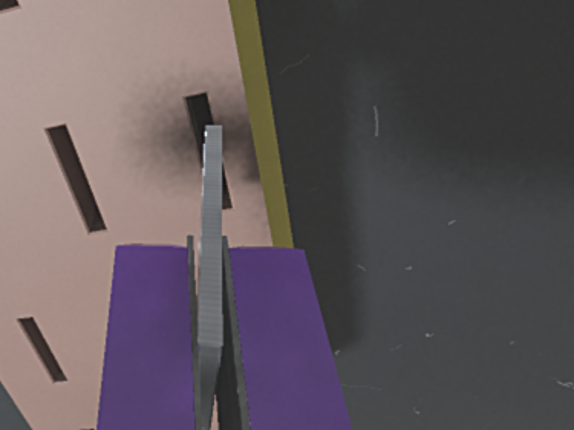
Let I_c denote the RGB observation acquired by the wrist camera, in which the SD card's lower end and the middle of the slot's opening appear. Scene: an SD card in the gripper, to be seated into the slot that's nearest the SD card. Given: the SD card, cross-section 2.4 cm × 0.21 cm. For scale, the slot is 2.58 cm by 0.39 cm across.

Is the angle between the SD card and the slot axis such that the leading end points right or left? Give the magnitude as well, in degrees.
5° right

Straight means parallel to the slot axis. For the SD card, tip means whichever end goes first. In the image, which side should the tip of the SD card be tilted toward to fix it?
Left

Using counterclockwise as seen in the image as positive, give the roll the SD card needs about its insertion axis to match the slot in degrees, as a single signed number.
14

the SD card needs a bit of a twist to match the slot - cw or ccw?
ccw

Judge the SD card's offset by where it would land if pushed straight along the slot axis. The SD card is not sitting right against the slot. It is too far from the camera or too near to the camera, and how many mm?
Too near to the camera, by 4.7 mm.

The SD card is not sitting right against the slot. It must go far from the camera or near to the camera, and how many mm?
Far from the camera, by 4.7 mm.

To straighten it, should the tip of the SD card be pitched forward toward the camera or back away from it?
The tip should be pitched back away from the camera.
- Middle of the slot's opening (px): (210,157)
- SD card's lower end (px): (208,188)
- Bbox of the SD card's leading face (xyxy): [198, 124, 221, 240]
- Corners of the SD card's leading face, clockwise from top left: (205,124), (221,124), (211,240), (198,239)
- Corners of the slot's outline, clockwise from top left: (185,98), (207,93), (233,209), (213,212)
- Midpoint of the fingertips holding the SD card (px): (202,284)
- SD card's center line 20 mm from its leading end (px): (205,303)
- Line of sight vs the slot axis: 32°
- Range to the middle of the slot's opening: 9.1 cm
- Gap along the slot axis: 16.5 mm
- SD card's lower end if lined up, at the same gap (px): (217,212)
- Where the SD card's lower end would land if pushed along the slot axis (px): (203,135)
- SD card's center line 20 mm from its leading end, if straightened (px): (219,287)
